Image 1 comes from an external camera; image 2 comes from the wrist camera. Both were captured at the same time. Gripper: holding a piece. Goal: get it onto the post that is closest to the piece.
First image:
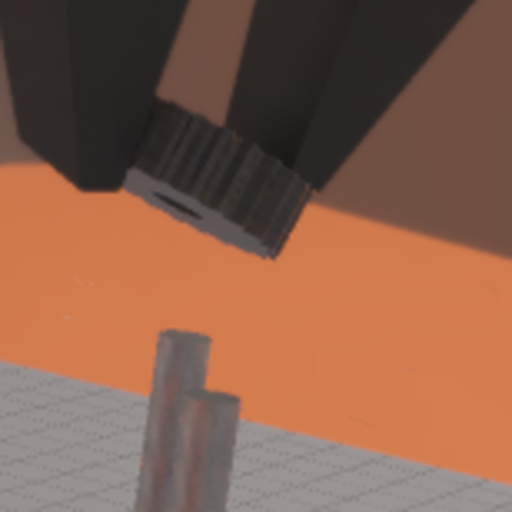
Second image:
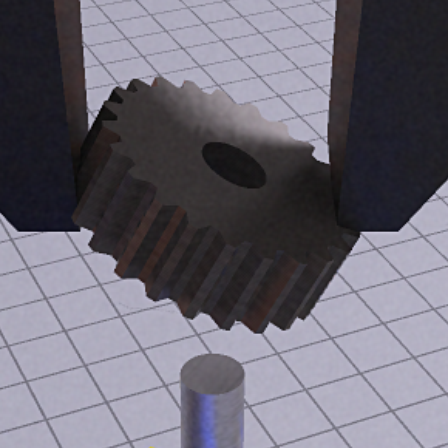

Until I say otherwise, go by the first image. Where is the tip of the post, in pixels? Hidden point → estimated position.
[185, 335]

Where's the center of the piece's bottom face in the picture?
[177, 205]

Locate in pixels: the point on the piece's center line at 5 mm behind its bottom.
[197, 168]

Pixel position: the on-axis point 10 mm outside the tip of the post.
[196, 254]

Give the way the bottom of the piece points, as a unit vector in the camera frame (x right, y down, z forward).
[-0.47, 0.88, 0.11]

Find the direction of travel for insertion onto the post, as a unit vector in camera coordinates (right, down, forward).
[-0.10, 0.92, 0.37]

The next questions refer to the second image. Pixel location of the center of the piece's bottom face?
[194, 233]

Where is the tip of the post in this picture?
[212, 373]

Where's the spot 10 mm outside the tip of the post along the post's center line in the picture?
[212, 294]

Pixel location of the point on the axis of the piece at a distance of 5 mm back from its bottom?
[216, 195]

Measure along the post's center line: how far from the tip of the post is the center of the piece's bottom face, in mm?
15.3 mm

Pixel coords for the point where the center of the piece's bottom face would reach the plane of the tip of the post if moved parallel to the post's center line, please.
[195, 356]

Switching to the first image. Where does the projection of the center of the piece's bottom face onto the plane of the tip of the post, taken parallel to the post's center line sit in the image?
[159, 331]

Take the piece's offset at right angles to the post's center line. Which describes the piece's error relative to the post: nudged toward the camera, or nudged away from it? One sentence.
It's nudged away from the camera.

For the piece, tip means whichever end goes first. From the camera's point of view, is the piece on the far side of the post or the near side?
The far side

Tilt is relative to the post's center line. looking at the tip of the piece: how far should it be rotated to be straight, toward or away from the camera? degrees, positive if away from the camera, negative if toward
+16.2°

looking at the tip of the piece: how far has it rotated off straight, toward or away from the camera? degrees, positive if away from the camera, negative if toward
-16.2°

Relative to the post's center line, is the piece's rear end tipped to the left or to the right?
right

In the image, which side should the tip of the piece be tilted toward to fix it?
Right

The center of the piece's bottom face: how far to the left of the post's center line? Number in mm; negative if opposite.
3.1

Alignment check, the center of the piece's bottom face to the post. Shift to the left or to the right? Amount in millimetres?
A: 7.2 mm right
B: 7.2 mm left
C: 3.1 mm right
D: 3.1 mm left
C

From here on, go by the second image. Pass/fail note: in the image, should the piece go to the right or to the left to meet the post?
To the right

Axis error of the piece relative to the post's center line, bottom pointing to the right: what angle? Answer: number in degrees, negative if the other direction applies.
-26.0
